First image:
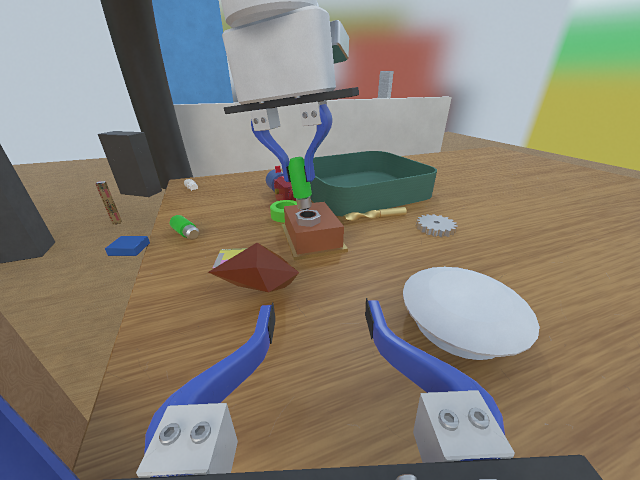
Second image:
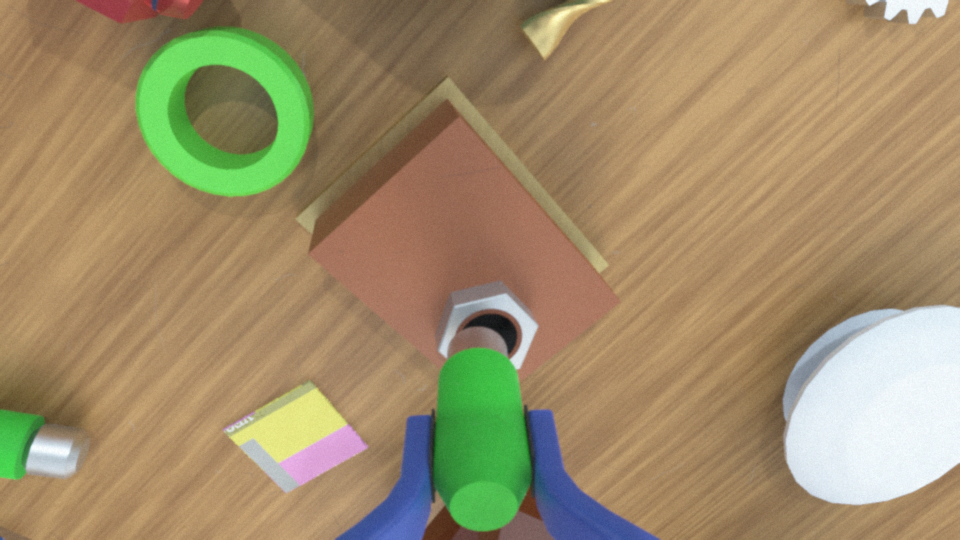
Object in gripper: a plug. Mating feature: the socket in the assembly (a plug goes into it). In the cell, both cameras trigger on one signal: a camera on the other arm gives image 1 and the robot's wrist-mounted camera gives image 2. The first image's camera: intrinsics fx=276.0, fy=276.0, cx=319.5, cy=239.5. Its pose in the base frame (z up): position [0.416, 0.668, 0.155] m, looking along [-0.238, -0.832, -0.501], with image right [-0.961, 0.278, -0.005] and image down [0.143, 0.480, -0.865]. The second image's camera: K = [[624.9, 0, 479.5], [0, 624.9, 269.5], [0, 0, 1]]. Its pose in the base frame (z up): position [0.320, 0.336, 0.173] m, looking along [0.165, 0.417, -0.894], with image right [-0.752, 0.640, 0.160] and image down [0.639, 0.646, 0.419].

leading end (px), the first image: (304, 208)
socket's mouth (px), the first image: (307, 214)
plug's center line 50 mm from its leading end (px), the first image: (296, 158)
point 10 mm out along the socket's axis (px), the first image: (307, 205)
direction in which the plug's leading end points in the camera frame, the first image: [0.13, 0.88, 0.46]
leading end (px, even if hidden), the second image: (476, 347)
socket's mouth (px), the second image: (488, 339)
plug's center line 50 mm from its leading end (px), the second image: (483, 504)
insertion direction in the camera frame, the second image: [-0.16, -0.42, 0.89]
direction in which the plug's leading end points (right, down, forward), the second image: [-0.03, -0.44, 0.90]
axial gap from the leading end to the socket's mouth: 5.6 mm
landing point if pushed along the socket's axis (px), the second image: (473, 336)
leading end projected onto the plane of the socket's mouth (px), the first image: (305, 213)

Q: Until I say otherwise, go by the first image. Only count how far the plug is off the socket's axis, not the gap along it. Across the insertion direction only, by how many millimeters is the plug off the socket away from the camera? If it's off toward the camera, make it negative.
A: +3.0 mm

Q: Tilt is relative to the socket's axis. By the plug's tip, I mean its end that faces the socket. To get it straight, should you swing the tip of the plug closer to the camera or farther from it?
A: farther

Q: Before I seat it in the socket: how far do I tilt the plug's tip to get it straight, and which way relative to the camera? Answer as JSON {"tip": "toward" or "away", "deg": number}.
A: {"tip": "away", "deg": 3}
